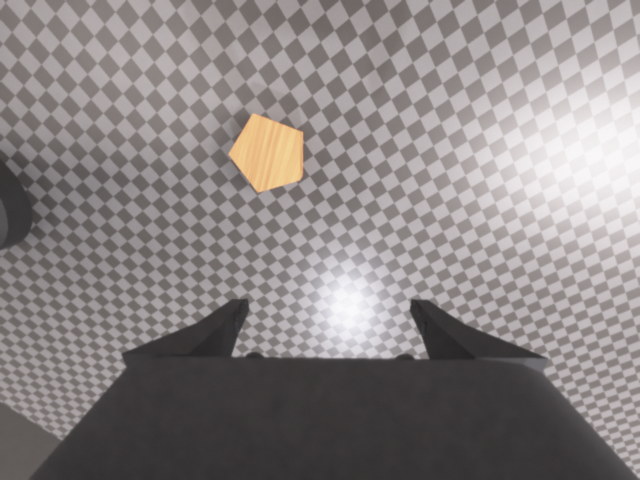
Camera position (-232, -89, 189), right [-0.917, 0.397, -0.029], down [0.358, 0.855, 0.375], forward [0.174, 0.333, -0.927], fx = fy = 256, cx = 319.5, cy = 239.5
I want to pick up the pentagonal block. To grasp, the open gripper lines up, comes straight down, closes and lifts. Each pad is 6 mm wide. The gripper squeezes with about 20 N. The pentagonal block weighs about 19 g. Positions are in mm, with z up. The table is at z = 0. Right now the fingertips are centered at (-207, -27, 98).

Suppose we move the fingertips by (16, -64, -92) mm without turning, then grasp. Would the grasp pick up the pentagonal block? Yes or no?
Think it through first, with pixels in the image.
Open fingertips: (220, 159) and (320, 158)
Their height above the table: 6 mm
Way in: clear.
The fingers overlap it by 15 mm from their tips.
Width at the pads: 44 mm
Once gripped, the pads press on it about 15° from head-on.
Weight: about 19 g
Center of mass: (271, 154), 3 mm horizontally from the middle of where it's gripped
The pads can hold that.
Answer: Yes
